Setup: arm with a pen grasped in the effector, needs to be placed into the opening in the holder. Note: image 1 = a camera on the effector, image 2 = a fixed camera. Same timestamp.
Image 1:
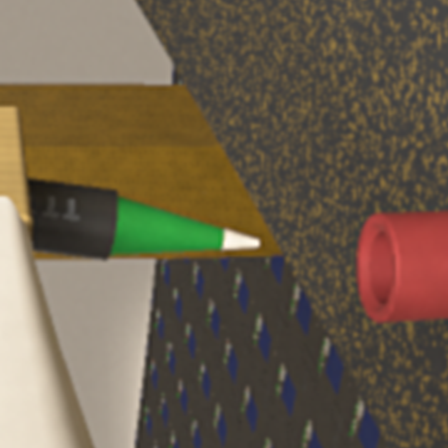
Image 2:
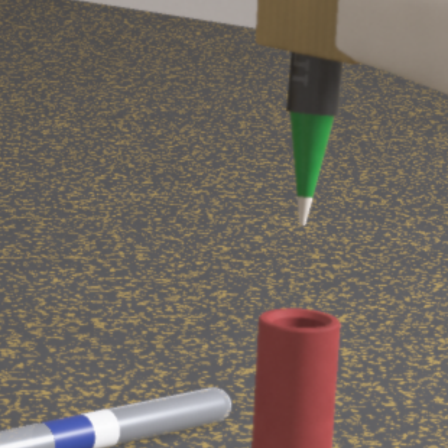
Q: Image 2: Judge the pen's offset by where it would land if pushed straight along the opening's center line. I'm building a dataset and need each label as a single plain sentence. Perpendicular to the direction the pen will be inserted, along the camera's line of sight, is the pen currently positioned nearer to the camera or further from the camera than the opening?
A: It is positioned further from the camera.
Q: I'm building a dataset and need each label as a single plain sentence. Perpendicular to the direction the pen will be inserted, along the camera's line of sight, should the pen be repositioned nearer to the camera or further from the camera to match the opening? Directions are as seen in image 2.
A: It should be repositioned nearer to the camera.
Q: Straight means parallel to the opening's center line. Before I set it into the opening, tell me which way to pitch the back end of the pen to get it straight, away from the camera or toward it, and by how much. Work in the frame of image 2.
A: Toward the camera by 7.8°
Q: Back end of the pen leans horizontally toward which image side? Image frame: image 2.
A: Right
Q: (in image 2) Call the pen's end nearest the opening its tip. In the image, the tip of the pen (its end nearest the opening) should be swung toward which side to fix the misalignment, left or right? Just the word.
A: right
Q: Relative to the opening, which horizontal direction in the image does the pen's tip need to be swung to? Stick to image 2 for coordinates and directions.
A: Right
